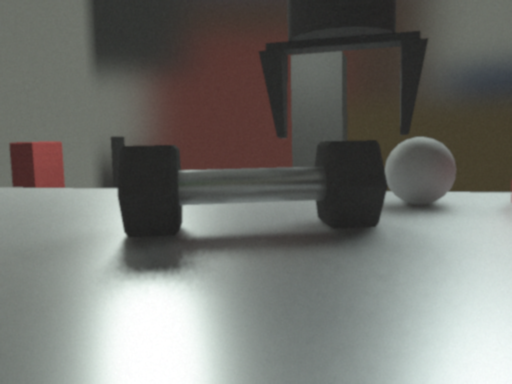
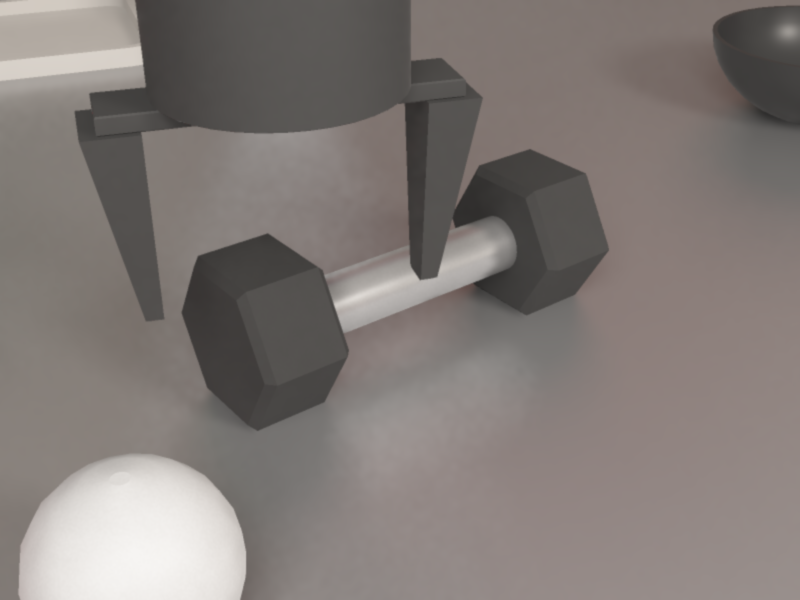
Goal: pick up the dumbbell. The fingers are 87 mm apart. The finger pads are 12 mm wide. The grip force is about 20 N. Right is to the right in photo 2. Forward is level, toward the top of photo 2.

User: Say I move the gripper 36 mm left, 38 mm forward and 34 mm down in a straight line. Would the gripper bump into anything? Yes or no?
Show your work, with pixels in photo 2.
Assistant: Path of the gripper's tip: [292, 292] to [212, 321]
Height above the table: 62 mm to 28 mm
After 43 mm, a finger hits the dumbbell at [345, 289].
Answer: Yes
